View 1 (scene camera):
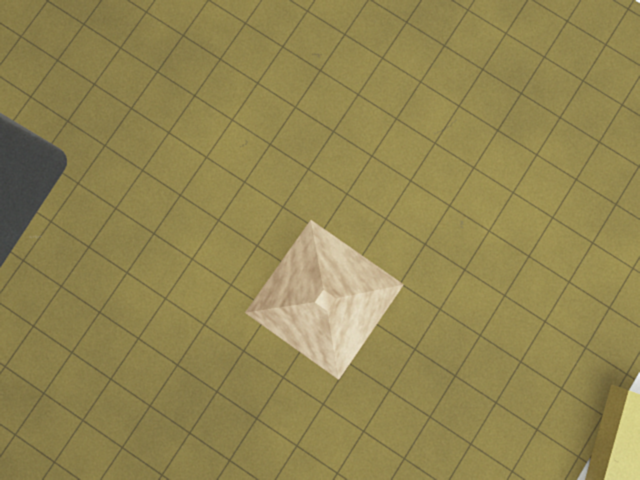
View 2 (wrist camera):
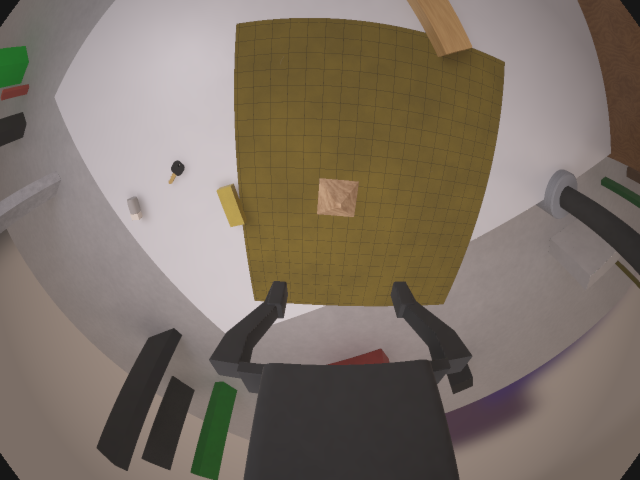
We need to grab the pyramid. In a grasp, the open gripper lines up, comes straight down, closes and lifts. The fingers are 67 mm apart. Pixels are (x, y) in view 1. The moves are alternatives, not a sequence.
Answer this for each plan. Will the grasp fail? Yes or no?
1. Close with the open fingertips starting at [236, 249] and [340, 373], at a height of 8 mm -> Yes
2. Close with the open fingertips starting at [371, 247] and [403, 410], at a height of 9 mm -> Yes
